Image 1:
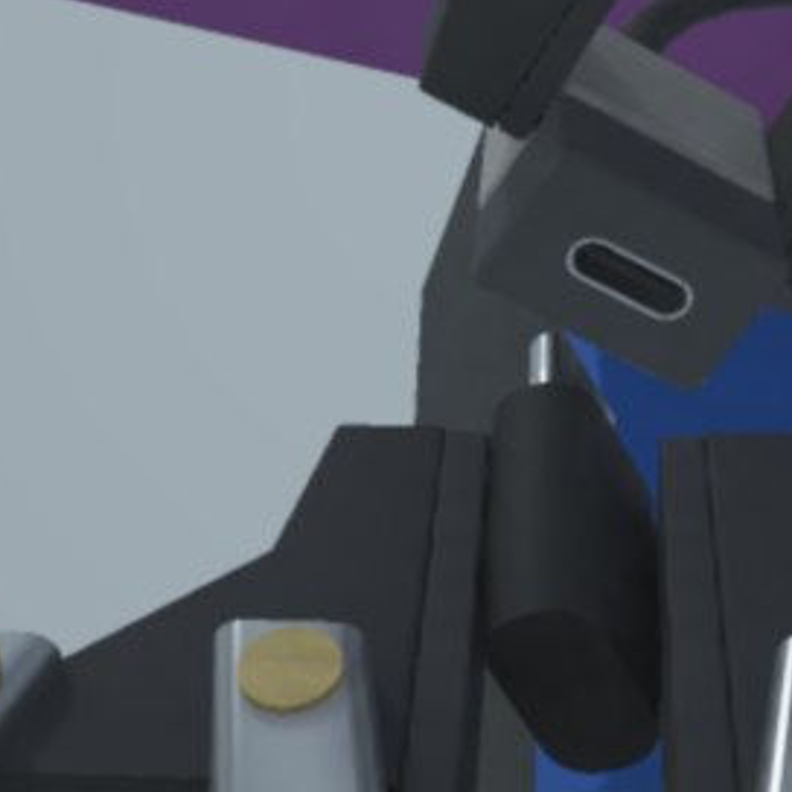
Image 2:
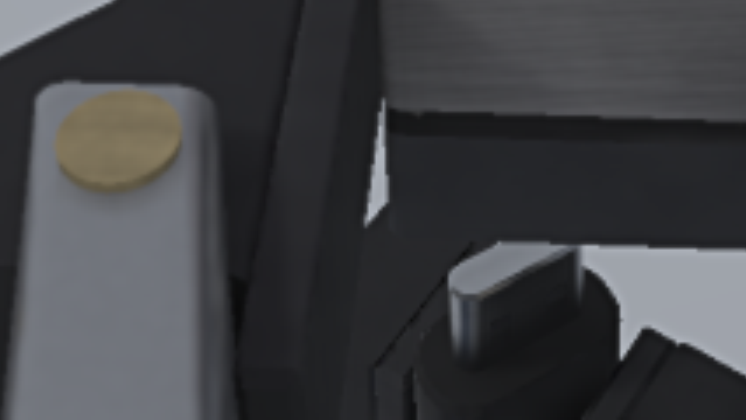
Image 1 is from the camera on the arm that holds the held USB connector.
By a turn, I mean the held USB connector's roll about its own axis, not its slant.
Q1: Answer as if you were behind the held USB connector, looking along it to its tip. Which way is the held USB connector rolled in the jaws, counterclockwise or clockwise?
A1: counterclockwise
